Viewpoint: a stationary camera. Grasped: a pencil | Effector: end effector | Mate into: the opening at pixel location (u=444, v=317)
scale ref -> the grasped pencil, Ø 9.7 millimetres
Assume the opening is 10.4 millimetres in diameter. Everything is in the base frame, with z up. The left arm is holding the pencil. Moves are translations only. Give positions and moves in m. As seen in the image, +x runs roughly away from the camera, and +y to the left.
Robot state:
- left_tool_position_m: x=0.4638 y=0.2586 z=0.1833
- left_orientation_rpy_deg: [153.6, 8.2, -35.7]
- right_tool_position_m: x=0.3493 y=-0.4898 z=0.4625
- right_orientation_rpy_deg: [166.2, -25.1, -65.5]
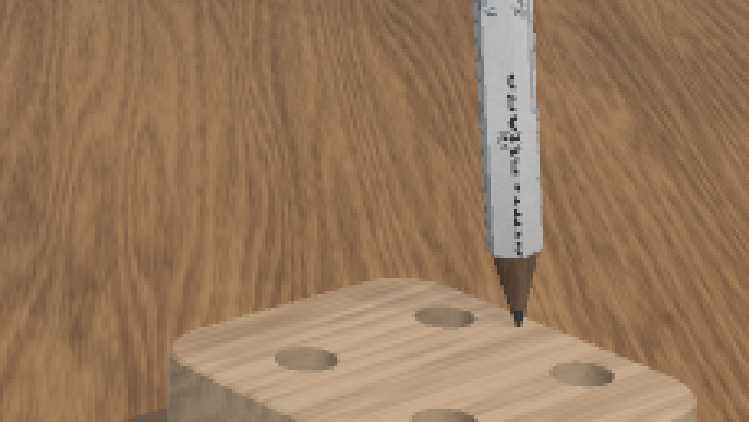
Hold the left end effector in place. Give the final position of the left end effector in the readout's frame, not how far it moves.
x=0.4638 y=0.2586 z=0.1833
